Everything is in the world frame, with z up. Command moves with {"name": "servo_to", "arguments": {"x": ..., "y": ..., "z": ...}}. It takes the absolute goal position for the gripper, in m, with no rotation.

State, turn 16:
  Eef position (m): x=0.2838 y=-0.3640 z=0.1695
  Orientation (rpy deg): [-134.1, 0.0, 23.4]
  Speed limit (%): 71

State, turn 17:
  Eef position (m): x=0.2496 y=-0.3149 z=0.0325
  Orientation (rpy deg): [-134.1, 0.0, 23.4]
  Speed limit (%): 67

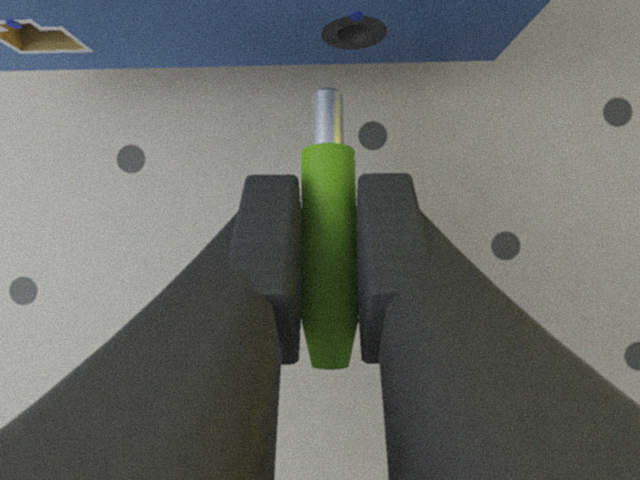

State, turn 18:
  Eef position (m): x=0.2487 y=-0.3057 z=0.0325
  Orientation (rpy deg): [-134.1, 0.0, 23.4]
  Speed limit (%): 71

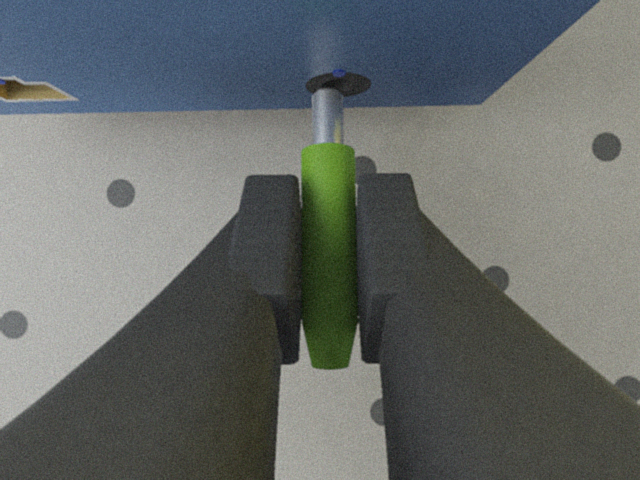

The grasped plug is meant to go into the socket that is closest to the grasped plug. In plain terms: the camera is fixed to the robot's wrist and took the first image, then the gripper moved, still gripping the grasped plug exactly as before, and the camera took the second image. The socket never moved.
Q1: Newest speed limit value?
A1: 71%

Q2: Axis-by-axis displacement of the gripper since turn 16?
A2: x=-0.0351 y=0.0583 z=-0.1370
